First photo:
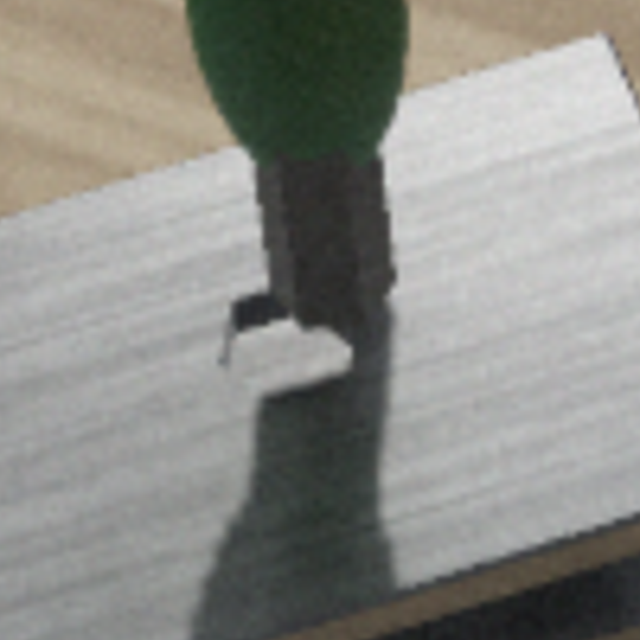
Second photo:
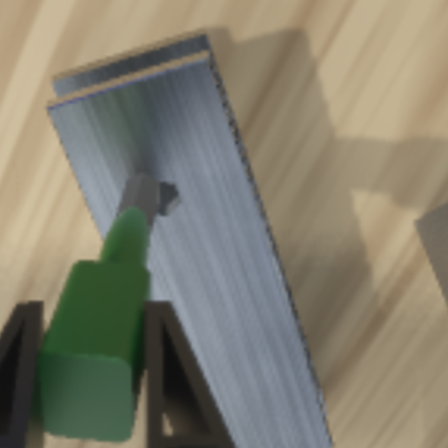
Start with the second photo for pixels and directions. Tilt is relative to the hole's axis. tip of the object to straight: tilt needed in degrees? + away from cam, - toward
+3°

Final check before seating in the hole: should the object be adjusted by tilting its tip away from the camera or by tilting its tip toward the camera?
It should be adjusted by tilting its tip 3° away from the camera.

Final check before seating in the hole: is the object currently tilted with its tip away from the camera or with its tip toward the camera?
It is tilted with its tip 3° toward the camera.

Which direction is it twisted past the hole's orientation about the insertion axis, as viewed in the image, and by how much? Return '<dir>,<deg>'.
clockwise,19

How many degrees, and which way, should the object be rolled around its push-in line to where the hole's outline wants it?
19° counterclockwise.

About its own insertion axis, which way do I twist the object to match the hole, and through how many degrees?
Counterclockwise, through 19 degrees.

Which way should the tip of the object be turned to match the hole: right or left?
Left

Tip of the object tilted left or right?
Right

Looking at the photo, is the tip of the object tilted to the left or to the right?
To the right.

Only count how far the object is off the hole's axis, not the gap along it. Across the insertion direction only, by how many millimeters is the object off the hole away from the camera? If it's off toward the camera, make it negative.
-2.4 mm

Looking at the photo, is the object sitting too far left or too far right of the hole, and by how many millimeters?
Too far left, 2.8 mm

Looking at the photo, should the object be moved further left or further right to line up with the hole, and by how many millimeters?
Further right, 2.8 mm
